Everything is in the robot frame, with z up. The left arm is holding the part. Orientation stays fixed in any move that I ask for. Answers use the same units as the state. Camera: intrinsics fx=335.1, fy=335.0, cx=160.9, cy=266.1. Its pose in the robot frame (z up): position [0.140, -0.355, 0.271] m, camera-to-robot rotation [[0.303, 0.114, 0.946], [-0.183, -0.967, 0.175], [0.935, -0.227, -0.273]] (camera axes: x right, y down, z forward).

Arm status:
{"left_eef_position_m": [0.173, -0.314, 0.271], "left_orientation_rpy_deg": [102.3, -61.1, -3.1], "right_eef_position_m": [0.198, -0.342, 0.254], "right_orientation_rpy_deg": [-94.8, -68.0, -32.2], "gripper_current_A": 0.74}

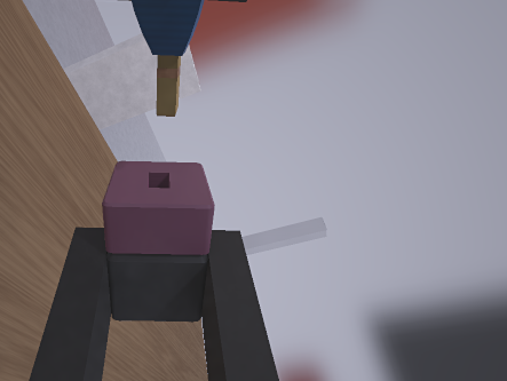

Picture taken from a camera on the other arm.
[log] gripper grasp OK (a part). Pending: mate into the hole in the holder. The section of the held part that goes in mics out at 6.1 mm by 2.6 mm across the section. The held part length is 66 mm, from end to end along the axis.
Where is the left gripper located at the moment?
[0.173, -0.314, 0.271]
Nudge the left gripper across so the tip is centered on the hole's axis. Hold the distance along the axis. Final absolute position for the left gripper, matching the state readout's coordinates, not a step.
[0.173, -0.313, 0.270]
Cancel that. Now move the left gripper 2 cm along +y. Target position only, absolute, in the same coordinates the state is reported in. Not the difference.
[0.173, -0.294, 0.271]
